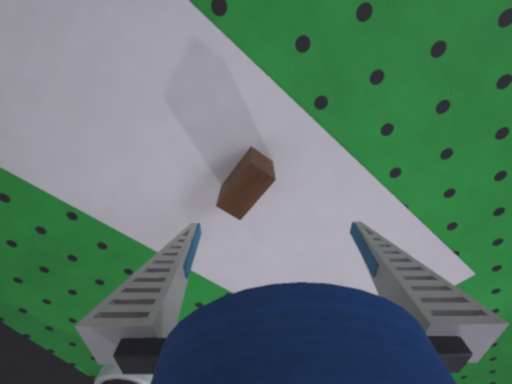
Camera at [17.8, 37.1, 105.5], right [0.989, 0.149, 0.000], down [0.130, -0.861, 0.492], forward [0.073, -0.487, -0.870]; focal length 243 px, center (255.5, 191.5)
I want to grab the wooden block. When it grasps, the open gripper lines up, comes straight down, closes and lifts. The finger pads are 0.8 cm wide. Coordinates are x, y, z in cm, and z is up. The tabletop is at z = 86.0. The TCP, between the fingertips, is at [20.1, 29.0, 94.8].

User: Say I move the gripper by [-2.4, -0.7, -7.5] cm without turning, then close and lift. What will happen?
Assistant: It's held firmly, and lifts cleanly.

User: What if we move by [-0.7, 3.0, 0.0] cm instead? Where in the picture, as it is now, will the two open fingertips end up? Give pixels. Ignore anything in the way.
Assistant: [188, 178] and [356, 177]

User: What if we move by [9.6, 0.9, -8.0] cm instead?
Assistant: [332, 174] and [430, 173]
